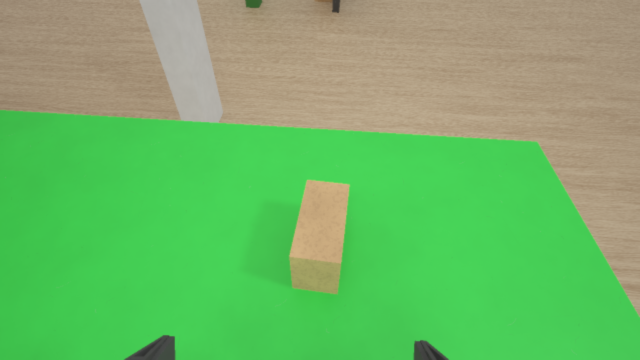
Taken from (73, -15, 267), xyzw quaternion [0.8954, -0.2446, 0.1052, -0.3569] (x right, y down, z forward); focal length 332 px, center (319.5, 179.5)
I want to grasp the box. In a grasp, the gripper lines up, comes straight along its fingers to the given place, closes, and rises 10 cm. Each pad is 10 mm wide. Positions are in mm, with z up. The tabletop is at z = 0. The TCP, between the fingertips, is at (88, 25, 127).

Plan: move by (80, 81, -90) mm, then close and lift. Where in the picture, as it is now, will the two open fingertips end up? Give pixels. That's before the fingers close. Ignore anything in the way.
(282, 238) and (396, 240)

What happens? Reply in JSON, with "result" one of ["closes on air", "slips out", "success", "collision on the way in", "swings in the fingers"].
{"result": "success"}

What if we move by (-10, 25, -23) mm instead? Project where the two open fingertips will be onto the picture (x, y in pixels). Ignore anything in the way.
(155, 327) and (351, 331)
